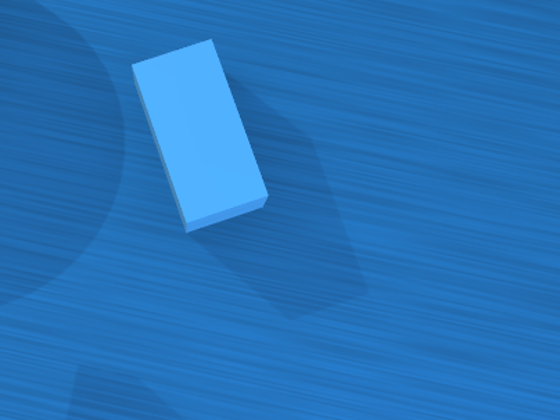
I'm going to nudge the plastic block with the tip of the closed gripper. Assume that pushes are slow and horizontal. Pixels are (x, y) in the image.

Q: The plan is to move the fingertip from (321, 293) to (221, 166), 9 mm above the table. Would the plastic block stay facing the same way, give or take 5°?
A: Yes
